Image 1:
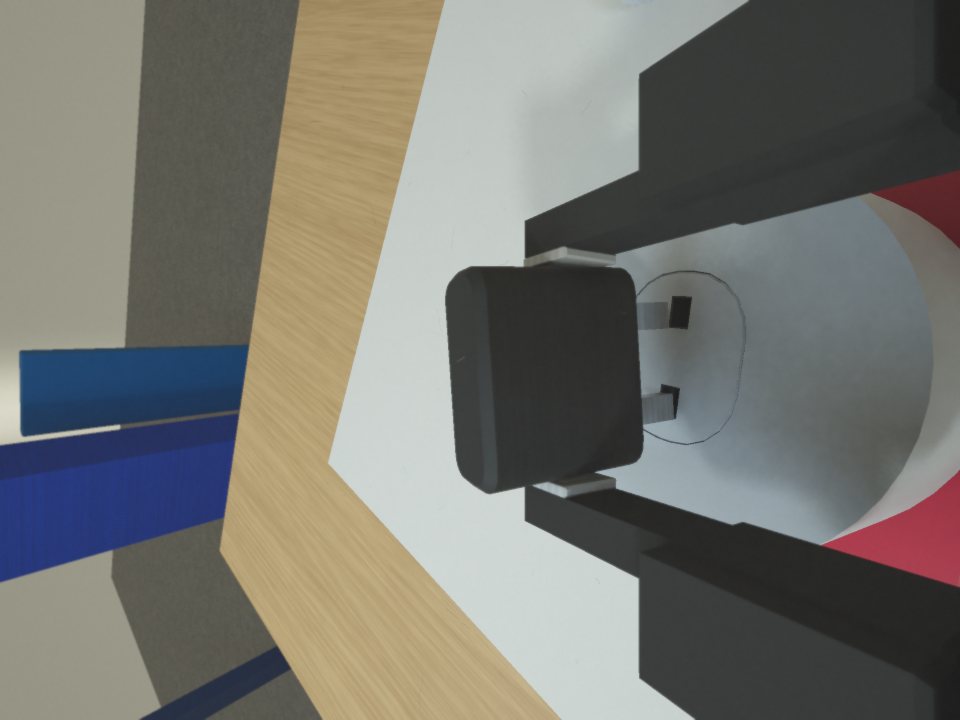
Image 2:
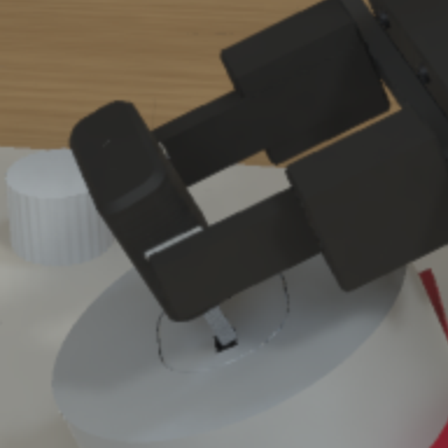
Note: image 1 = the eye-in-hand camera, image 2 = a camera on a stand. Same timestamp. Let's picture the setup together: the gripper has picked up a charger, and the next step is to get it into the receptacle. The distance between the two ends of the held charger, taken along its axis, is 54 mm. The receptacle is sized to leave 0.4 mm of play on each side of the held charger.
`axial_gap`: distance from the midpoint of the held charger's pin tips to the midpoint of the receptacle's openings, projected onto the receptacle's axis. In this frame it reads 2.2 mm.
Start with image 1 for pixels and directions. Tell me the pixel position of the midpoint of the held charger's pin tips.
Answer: [665, 360]
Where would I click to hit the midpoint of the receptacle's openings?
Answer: [674, 357]
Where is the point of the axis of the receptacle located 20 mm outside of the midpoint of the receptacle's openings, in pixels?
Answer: [615, 357]
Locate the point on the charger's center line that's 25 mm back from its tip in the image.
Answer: [582, 369]
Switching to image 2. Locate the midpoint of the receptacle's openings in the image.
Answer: [222, 317]
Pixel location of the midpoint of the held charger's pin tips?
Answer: [217, 312]
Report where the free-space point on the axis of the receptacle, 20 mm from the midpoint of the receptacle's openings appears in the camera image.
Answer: [190, 251]
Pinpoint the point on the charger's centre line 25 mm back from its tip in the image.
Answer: [169, 239]
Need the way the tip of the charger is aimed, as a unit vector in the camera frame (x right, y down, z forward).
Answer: [0.49, 0.67, 0.55]
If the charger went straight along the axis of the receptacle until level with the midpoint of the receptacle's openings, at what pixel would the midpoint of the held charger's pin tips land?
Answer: [220, 319]
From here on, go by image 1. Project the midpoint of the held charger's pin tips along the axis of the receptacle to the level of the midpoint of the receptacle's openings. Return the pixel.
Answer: [671, 360]
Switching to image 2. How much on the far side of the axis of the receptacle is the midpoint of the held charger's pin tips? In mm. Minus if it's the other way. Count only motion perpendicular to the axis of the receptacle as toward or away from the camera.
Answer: -1
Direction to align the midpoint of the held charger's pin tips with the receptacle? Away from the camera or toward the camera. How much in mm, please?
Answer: Away, 1 mm
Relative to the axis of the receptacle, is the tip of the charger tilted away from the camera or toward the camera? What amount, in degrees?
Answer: Away, 4.2°
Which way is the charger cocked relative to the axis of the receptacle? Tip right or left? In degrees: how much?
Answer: Right, 5.7°
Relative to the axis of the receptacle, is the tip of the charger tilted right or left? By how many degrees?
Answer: Right, 5.7°
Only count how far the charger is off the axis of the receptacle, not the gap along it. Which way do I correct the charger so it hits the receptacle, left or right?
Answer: right
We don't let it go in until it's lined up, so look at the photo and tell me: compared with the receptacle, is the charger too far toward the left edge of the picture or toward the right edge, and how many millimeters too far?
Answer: Toward the left edge, 1 mm
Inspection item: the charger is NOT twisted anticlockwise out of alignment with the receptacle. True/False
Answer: False
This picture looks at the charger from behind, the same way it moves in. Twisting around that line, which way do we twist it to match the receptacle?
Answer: Clockwise.
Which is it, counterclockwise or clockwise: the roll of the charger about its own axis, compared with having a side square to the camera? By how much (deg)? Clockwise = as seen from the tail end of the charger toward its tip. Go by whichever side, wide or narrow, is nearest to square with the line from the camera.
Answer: Clockwise, 4.3°
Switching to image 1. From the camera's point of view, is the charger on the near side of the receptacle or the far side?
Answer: The far side.
